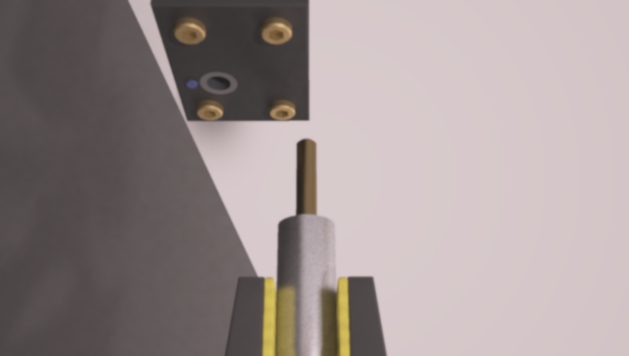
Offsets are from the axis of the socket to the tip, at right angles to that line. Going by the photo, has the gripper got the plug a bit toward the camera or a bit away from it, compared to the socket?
A bit away from the camera, 8 mm.
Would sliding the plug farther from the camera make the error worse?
Yes
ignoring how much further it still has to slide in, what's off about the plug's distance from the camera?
it's too far
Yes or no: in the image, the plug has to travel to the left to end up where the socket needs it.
Yes
